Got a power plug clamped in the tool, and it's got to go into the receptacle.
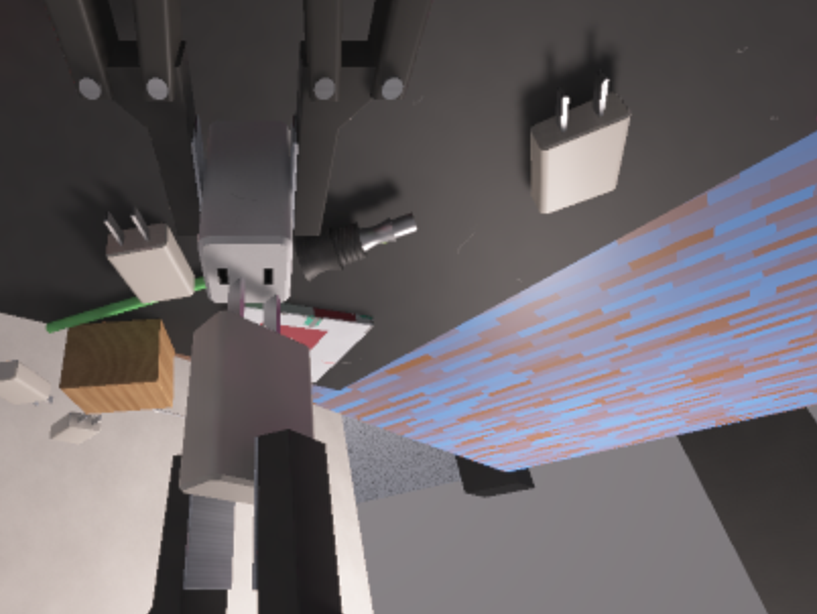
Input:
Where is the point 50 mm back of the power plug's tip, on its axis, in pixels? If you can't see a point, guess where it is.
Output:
(251, 456)

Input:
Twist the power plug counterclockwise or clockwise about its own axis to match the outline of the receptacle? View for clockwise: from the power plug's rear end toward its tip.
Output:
Counterclockwise

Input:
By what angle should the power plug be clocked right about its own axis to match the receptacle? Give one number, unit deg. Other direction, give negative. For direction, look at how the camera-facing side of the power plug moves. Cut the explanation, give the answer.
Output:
-39

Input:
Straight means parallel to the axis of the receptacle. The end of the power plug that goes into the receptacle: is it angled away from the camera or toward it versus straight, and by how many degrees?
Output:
Away from the camera, 2°

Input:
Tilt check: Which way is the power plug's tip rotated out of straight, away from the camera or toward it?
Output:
The tip is rotated 2° away from the camera.

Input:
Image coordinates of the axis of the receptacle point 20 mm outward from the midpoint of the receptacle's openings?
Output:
(243, 337)

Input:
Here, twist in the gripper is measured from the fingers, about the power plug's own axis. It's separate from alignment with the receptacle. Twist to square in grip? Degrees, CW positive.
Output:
+12°

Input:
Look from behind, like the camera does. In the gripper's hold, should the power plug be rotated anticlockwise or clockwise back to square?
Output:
It should be rotated clockwise by 12 degrees.

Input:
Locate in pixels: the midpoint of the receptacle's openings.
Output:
(245, 276)

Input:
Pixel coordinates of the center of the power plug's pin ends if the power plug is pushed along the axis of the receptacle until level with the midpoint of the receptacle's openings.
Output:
(254, 289)

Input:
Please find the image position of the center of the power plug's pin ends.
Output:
(254, 290)

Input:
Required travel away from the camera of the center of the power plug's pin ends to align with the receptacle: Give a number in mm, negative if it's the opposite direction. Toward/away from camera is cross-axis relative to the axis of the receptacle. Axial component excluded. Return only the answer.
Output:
-6

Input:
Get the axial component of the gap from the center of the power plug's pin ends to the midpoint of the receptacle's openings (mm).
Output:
0 mm
